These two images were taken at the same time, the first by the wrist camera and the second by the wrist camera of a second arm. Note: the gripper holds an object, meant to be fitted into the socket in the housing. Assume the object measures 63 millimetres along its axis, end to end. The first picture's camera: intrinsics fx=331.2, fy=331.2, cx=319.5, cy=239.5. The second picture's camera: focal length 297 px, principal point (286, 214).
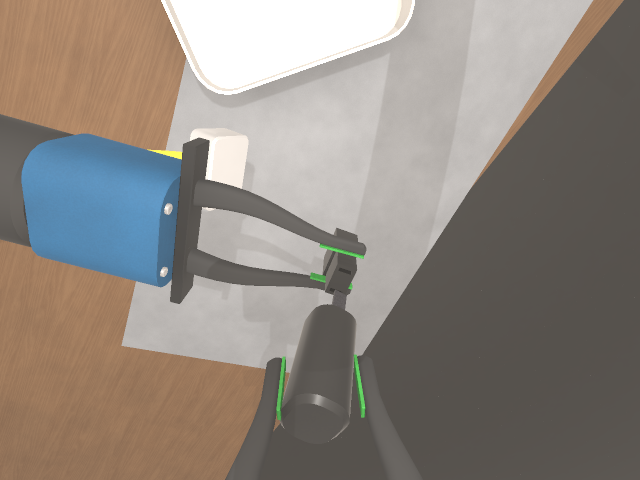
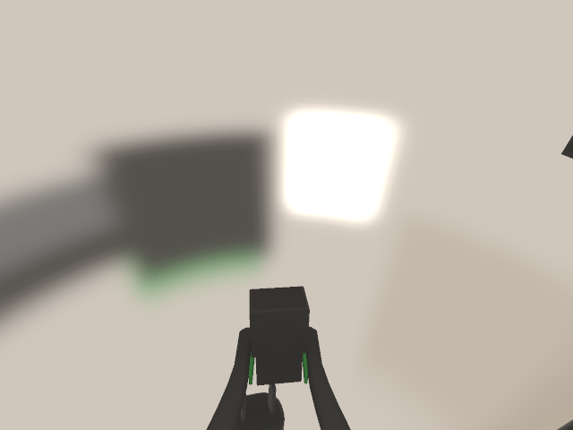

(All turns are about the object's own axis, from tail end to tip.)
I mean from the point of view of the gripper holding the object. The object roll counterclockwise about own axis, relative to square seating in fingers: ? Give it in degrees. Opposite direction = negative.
-30
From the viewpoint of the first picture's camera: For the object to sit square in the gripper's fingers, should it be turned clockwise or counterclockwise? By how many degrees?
counterclockwise, 30°
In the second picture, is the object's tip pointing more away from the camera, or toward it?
toward
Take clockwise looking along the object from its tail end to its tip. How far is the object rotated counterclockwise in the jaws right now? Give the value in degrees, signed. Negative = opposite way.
-30
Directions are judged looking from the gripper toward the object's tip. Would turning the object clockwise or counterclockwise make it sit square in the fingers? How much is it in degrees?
counterclockwise, 30°
